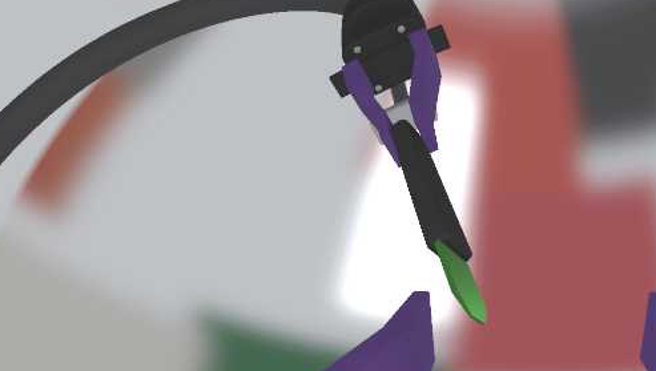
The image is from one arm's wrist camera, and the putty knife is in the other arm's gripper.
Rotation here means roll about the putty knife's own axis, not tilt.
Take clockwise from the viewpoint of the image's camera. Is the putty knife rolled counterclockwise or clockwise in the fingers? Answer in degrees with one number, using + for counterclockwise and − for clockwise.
+12
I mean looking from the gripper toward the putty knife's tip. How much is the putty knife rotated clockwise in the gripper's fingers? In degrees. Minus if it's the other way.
+12
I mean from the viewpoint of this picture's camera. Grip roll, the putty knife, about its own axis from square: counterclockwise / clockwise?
Counterclockwise
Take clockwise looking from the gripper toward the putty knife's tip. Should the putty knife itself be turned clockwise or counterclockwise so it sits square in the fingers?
Counterclockwise
